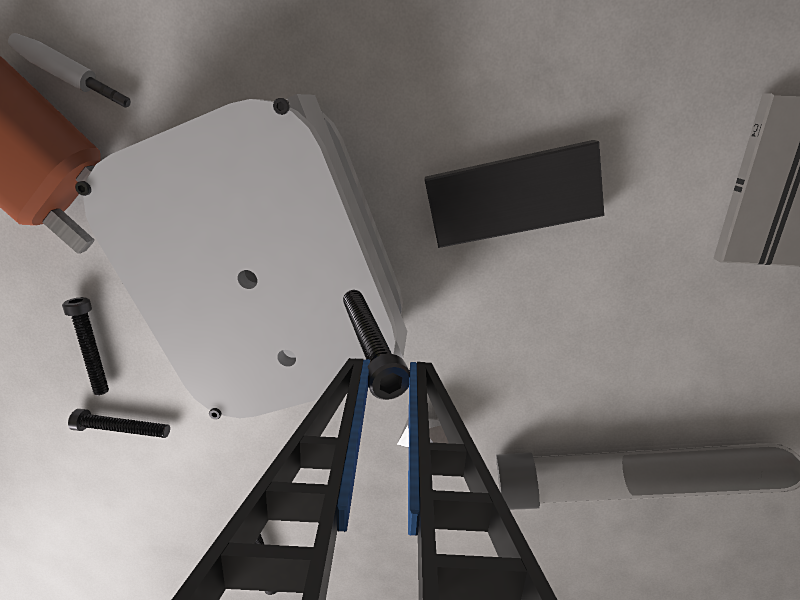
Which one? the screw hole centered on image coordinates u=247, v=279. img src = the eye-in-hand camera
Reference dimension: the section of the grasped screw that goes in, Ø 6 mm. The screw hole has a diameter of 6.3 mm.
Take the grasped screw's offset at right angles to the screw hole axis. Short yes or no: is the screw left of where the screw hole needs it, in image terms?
No
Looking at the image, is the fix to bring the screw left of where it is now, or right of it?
The fix is to bring it left.
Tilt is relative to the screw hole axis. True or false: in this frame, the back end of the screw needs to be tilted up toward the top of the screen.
True
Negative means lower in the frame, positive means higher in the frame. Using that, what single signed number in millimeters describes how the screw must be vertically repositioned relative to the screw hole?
+1.1 mm
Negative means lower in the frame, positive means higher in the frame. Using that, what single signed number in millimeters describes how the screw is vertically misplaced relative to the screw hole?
-1.1 mm
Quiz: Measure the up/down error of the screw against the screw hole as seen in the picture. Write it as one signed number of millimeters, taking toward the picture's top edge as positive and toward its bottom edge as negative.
-1.1 mm
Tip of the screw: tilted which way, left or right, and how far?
20.7° to the left
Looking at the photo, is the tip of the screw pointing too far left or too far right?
It's pointing too far left.
